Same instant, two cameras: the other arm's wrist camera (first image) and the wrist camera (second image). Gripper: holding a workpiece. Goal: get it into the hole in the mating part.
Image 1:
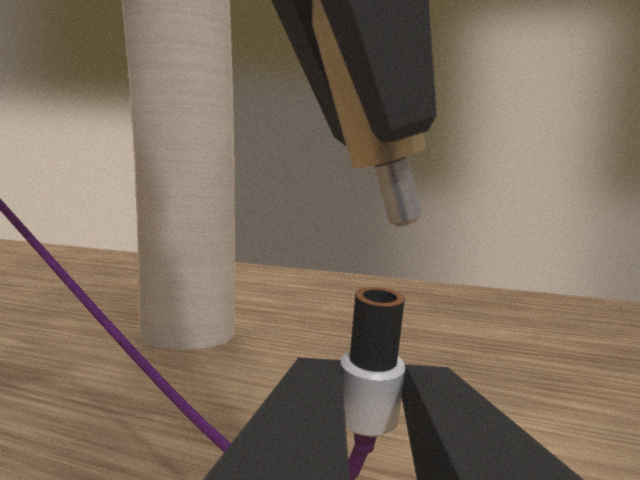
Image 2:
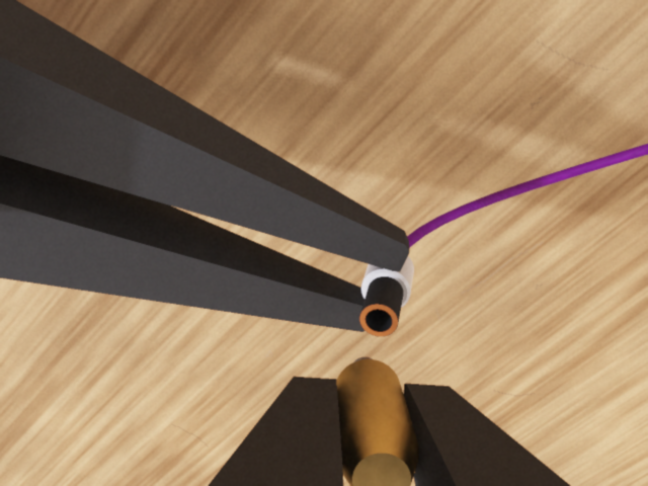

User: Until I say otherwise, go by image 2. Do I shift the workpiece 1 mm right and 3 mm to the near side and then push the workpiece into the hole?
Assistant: Not yet. Tilt the workpiece's back end 8 degrees left and 19 degrees to the far side, pivoting on its tip. Then make that move, and guide it straight in.
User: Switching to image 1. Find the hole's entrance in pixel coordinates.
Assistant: (379, 296)
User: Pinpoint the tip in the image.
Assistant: (406, 222)
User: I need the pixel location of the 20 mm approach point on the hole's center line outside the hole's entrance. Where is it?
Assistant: (392, 179)
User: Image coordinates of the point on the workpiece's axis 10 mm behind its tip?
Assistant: (390, 163)
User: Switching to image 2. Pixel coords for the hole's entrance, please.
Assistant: (378, 320)
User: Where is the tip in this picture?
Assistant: (364, 368)
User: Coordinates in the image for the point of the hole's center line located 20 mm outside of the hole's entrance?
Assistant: (364, 379)
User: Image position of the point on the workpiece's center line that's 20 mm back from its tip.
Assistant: (371, 412)
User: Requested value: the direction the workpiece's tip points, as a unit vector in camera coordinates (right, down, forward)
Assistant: [0.01, -0.16, 0.99]
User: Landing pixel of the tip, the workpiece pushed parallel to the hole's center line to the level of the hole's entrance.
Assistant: (373, 330)
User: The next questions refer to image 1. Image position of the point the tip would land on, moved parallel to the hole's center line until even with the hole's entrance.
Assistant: (397, 297)
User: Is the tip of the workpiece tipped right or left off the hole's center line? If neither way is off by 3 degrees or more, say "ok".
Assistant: right
